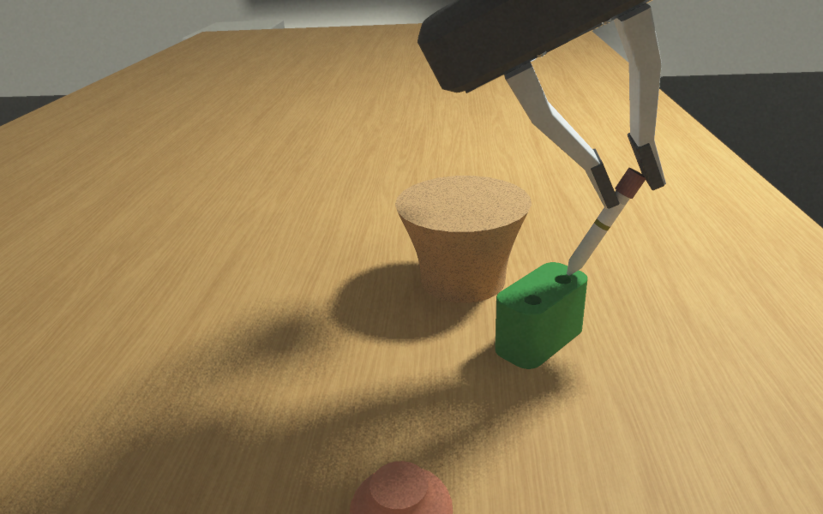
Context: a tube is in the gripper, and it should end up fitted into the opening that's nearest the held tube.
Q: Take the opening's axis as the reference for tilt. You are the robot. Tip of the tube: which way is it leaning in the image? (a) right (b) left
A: b

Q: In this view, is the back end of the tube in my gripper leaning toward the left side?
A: No

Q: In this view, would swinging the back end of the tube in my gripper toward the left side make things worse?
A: No

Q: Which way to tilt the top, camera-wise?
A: Toward the camera.

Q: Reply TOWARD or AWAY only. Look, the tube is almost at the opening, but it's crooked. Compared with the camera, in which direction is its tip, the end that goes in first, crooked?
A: TOWARD

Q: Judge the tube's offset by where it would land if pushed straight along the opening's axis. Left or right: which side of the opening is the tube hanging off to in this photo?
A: right

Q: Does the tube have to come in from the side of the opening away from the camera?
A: Yes

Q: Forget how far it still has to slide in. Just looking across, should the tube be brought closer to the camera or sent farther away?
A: closer

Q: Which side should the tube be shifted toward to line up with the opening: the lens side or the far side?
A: the lens side
